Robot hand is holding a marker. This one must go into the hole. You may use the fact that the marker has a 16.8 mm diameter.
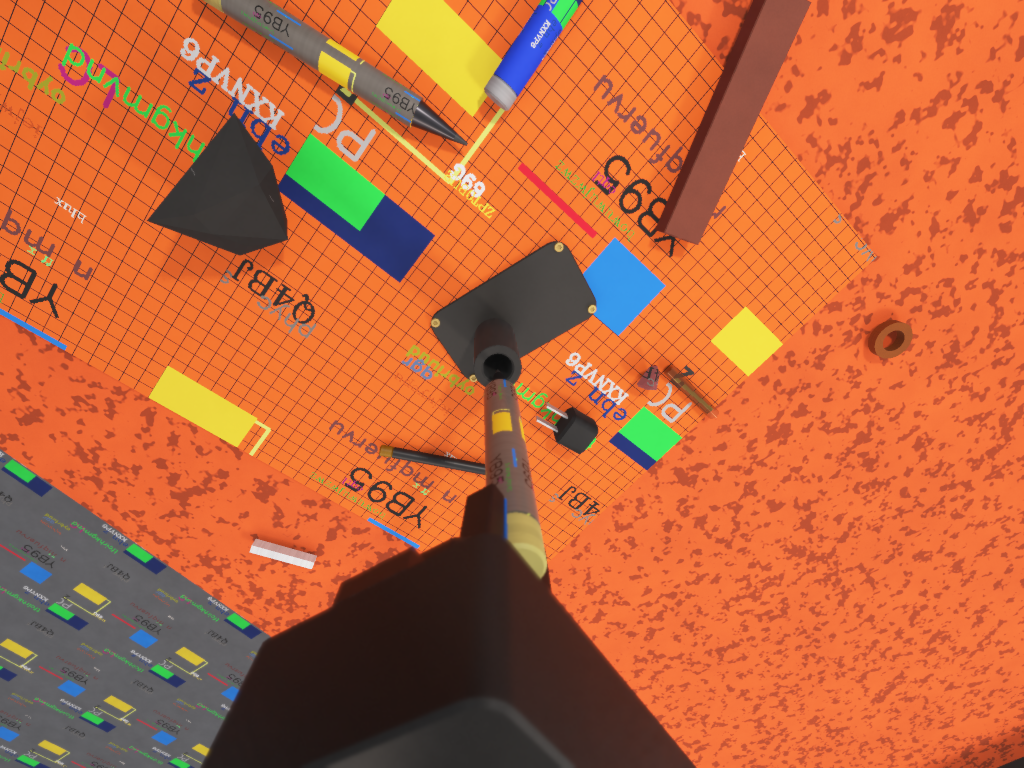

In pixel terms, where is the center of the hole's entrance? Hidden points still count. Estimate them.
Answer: (497, 368)
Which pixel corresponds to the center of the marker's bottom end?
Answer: (497, 370)
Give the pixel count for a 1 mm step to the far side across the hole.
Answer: 1.6
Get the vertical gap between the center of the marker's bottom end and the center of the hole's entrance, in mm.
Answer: 4.2 mm
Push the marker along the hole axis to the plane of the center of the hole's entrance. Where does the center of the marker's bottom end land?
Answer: (497, 368)
